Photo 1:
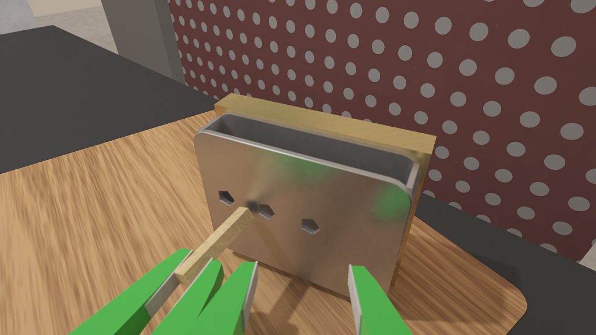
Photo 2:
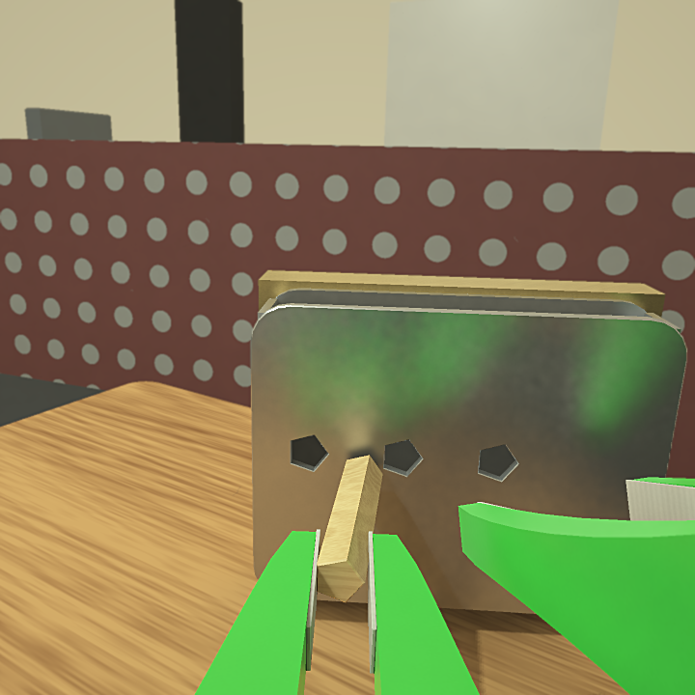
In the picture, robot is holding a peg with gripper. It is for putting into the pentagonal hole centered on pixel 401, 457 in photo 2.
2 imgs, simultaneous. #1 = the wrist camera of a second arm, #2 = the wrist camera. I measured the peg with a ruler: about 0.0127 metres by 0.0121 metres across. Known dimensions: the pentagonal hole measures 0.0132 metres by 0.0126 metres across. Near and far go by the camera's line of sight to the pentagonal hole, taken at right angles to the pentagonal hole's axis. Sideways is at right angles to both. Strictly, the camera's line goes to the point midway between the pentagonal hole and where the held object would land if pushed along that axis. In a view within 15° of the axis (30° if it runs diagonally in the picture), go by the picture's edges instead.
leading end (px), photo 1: (247, 213)
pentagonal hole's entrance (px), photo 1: (265, 211)
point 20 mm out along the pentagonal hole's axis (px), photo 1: (249, 232)
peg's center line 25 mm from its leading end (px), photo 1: (222, 238)
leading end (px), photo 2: (362, 471)
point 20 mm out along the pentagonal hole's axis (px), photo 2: (403, 486)
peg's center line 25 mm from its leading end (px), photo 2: (353, 510)
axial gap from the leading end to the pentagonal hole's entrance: 3.7 mm
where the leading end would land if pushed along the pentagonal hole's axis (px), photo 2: (363, 466)
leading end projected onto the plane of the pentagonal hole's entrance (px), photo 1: (249, 209)
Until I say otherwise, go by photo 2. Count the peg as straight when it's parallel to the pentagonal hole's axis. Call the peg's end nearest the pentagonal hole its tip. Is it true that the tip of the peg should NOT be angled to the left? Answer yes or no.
no
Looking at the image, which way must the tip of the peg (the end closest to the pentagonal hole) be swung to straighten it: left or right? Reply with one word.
left
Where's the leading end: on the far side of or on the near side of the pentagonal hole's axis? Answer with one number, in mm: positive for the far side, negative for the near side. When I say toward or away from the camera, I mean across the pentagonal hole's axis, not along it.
+3.4
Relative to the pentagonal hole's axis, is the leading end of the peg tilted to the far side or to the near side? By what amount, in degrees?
0.2° to the near side
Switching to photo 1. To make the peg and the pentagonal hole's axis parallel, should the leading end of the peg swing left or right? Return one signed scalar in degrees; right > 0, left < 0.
-3.4
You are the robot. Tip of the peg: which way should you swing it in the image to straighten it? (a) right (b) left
b
